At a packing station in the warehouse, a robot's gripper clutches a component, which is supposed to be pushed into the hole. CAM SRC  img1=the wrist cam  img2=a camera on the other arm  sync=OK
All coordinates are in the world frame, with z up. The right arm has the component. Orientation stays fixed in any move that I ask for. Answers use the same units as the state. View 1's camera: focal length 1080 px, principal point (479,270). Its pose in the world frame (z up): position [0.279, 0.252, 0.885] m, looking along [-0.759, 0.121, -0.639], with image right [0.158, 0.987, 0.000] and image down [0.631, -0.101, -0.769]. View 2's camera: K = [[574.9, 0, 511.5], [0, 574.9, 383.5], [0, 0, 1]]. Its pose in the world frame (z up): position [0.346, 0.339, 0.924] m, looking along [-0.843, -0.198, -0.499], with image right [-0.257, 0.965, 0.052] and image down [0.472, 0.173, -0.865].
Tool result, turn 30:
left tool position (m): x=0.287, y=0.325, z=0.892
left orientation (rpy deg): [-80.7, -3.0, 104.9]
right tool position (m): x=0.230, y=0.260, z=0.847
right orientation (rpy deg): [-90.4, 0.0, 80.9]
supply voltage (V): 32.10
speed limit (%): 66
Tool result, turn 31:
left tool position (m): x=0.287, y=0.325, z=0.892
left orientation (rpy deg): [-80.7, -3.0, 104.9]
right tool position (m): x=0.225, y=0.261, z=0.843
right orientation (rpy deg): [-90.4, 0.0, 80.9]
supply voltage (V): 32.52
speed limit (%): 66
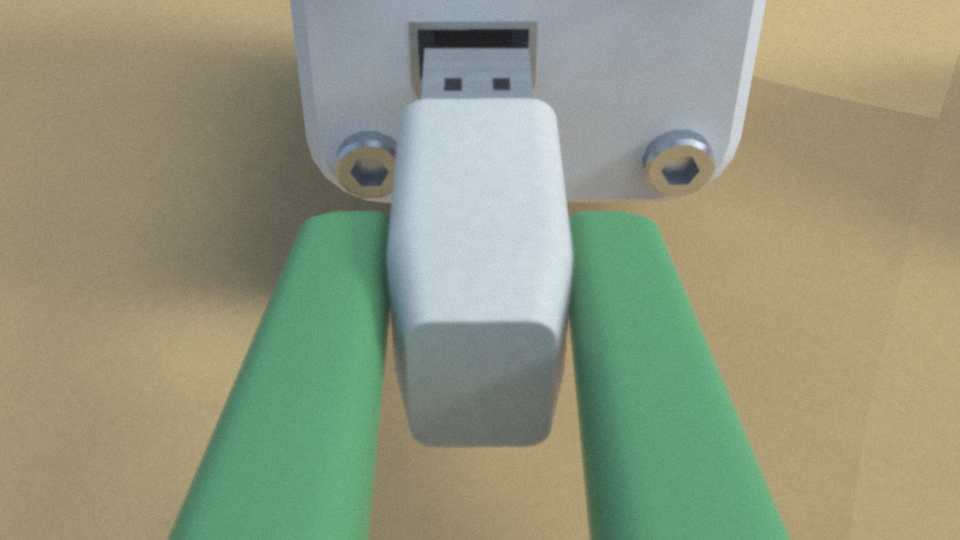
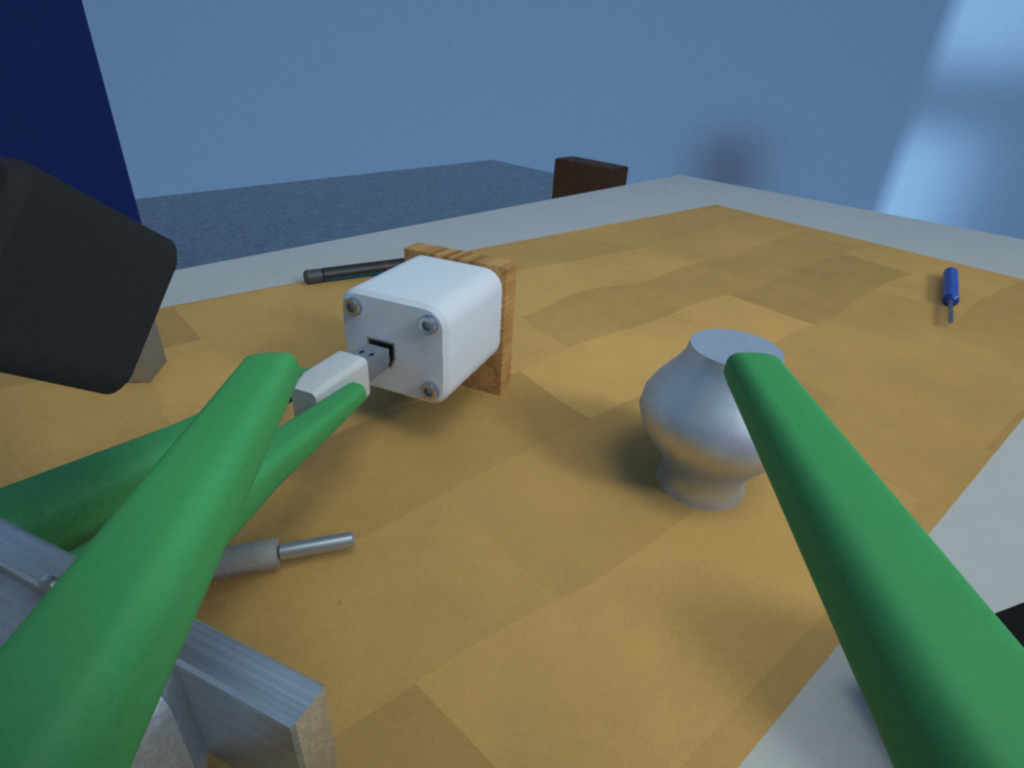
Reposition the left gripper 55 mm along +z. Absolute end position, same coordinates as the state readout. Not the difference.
x=0.287, y=0.325, z=0.947
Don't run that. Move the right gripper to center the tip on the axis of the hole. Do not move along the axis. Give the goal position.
x=0.225, y=0.261, z=0.843
